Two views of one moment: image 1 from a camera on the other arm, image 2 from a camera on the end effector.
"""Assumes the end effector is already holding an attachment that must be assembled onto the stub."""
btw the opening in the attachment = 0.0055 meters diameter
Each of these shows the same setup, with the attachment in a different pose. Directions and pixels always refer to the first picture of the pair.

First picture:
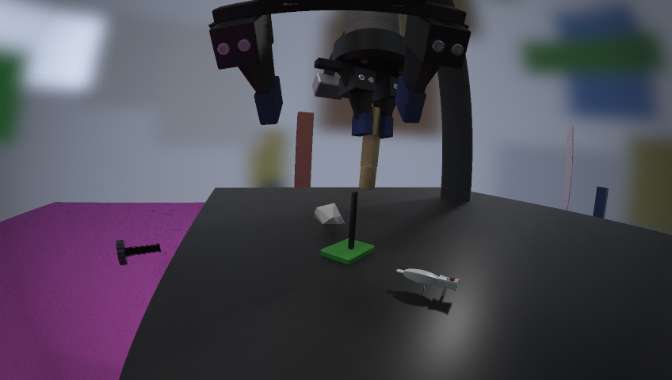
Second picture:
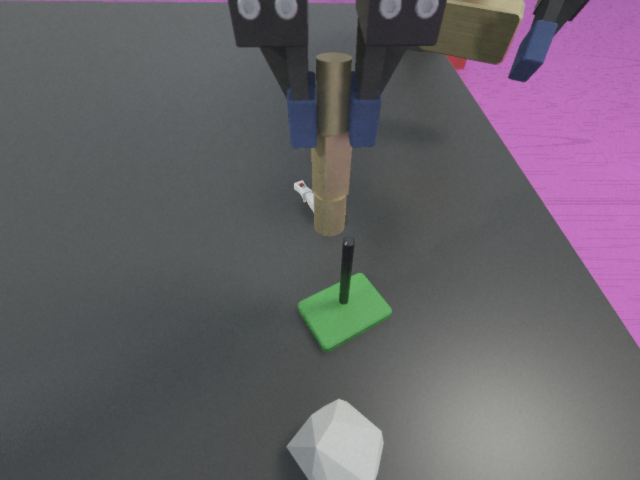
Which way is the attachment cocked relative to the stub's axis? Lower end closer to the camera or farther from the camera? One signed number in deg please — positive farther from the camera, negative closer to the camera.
+5
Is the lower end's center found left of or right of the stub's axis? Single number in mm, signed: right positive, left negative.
+9.5
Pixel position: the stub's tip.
(354, 191)

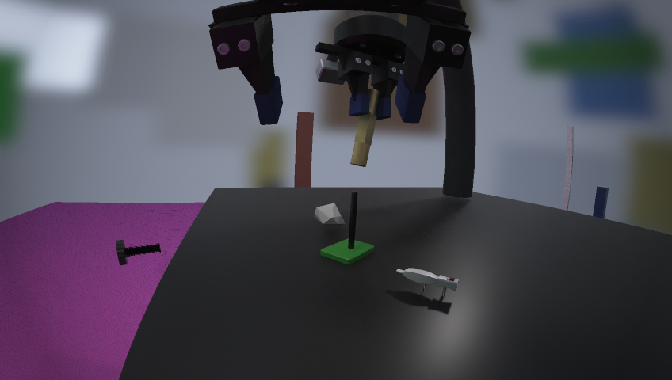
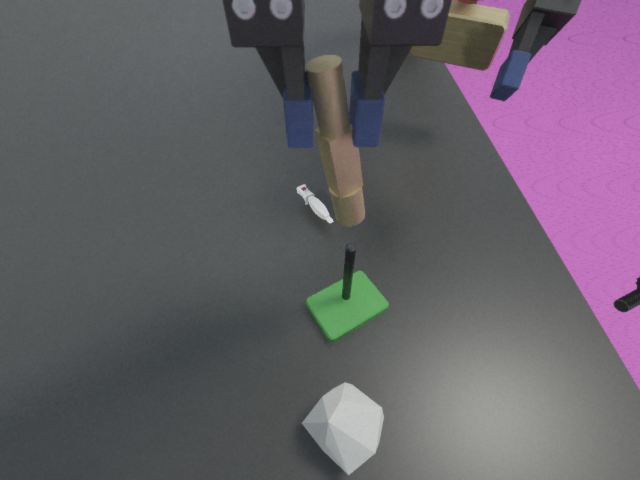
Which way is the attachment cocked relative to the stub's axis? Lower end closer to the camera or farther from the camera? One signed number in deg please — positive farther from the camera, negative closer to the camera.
-5
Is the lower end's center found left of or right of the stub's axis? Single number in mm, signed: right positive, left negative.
+1.5
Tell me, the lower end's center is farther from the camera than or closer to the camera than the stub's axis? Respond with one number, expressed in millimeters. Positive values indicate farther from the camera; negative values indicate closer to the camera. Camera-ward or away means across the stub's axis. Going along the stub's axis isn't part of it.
+0.5
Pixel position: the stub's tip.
(354, 191)

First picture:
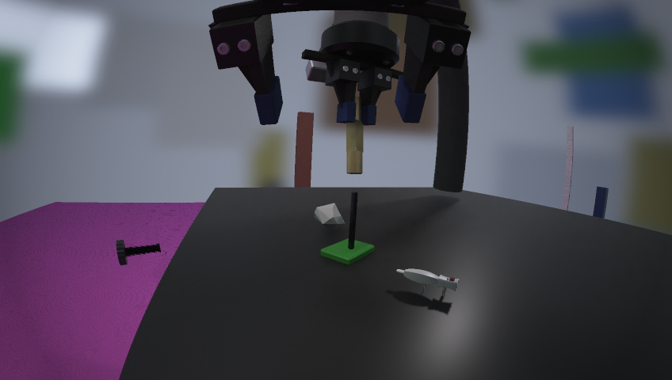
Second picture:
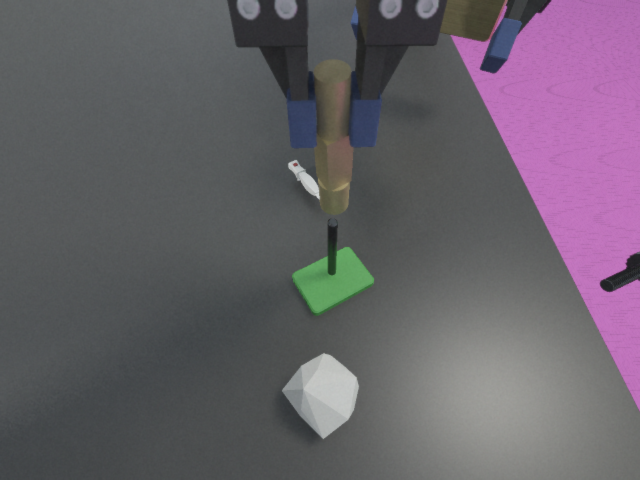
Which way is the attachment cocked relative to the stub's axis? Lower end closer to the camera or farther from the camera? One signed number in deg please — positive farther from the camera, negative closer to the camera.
-8
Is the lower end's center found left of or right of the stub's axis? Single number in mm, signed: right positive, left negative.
-0.9
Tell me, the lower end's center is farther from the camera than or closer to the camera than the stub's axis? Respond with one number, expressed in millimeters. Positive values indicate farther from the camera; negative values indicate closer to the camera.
+0.7
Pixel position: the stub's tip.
(354, 191)

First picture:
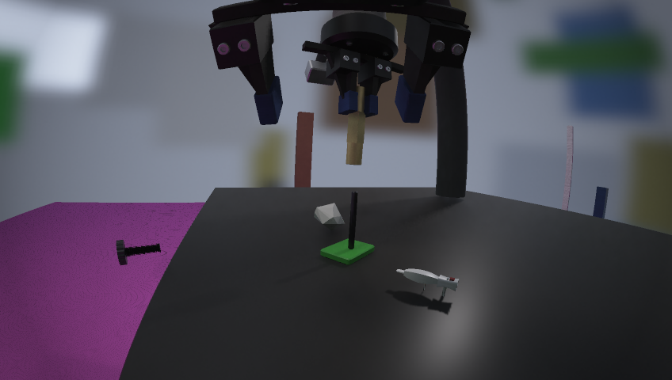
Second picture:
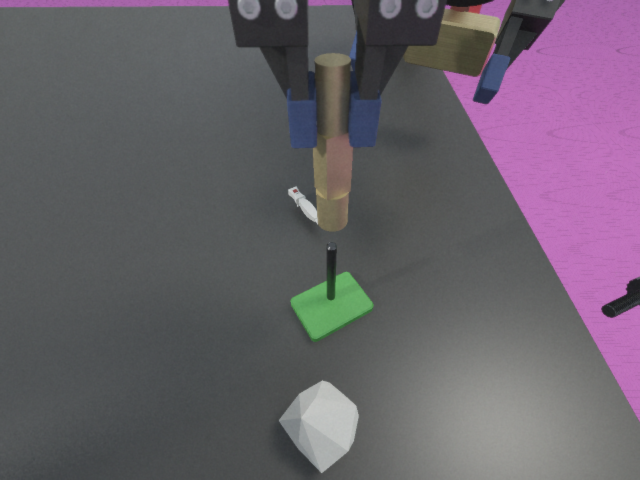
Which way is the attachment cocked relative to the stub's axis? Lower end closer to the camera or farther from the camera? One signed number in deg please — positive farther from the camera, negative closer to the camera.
+1
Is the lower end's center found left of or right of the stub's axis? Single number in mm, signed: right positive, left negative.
-2.1
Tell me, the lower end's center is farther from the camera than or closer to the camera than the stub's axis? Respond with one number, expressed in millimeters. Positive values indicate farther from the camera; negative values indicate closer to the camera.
+4.1
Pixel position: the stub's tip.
(354, 191)
